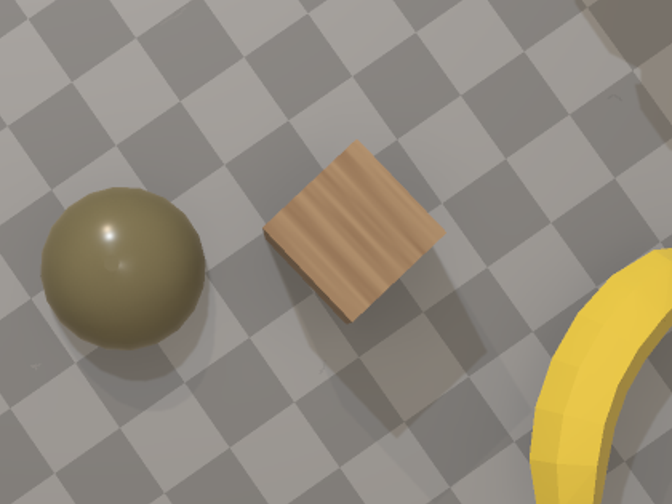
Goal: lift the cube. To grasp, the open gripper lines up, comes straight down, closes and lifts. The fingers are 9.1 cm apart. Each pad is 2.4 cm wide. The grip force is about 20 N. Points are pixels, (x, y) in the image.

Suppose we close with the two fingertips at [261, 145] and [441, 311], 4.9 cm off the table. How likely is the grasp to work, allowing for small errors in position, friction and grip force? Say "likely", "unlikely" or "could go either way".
could go either way
